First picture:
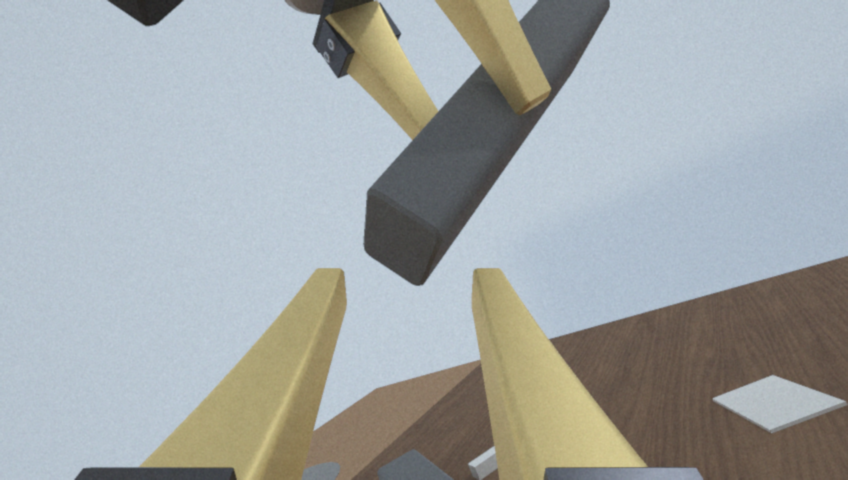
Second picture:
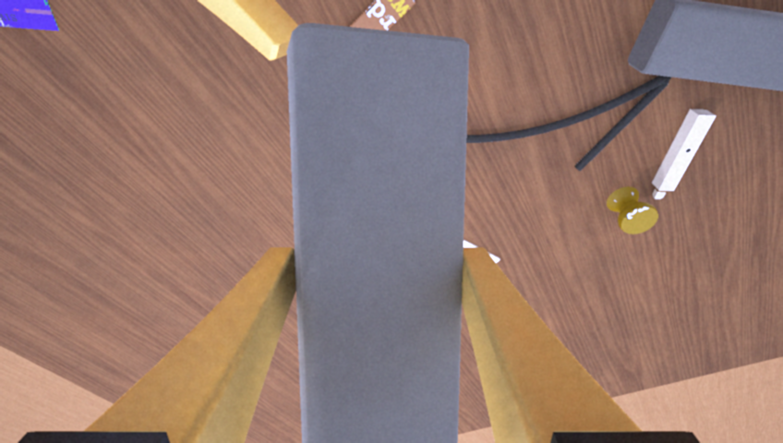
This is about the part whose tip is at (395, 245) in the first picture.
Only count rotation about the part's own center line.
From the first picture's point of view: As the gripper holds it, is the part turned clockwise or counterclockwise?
Counterclockwise
